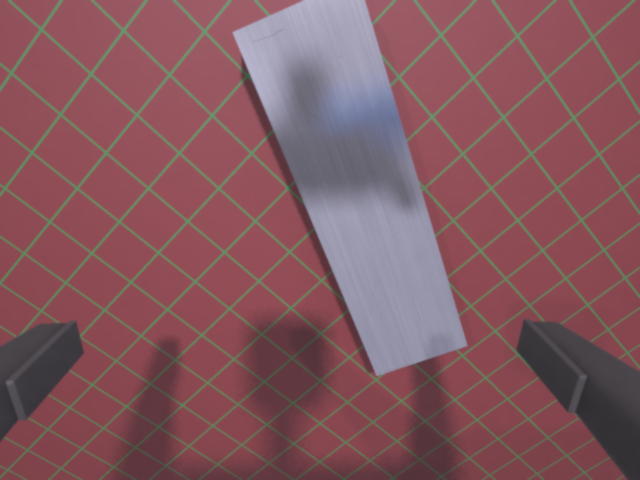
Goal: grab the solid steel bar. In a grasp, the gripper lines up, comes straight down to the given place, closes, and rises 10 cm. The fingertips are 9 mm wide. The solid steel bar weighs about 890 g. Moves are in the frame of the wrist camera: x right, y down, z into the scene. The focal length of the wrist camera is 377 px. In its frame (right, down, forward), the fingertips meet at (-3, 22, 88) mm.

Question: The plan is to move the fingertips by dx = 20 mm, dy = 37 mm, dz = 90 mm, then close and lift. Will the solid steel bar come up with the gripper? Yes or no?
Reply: No
